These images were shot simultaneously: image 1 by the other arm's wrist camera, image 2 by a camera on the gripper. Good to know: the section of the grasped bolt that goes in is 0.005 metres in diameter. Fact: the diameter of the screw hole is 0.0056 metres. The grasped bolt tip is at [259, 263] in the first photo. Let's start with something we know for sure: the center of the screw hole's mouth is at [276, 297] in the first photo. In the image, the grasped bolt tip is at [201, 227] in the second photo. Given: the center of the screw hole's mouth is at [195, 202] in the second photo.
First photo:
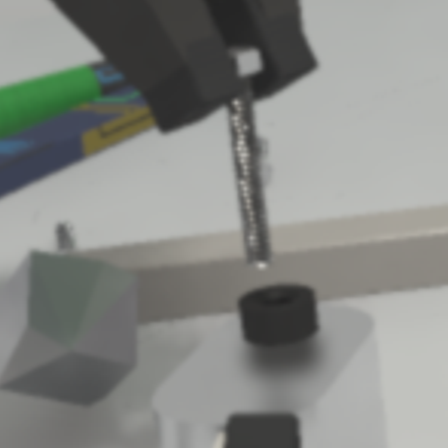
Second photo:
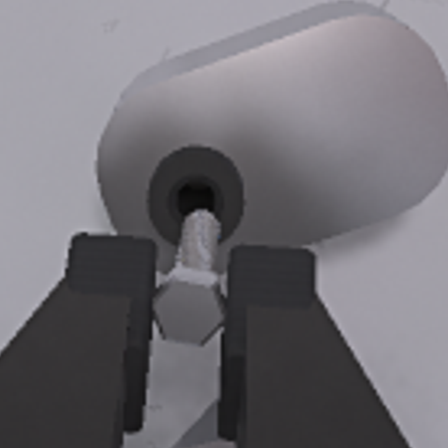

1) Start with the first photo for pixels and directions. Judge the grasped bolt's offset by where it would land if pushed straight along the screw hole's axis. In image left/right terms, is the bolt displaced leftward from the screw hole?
Yes

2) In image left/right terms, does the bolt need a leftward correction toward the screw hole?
No

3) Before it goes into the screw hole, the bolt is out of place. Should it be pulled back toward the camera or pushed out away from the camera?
Pulled back

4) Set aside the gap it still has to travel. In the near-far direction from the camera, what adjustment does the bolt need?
Move it nearer the camera.
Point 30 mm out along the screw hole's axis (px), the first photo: [255, 128]
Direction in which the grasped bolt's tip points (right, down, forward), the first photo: [0.10, 0.94, 0.33]
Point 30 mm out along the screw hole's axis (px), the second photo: [191, 256]
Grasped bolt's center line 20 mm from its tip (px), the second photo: [194, 269]
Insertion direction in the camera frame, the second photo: [0.05, -0.30, 0.95]
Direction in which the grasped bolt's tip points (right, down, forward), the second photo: [0.08, -0.32, 0.94]
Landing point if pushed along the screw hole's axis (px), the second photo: [201, 217]
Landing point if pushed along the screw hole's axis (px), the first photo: [264, 297]

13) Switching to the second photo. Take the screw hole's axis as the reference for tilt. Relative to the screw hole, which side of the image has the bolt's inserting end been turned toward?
Right

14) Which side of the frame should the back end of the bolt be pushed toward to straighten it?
Right
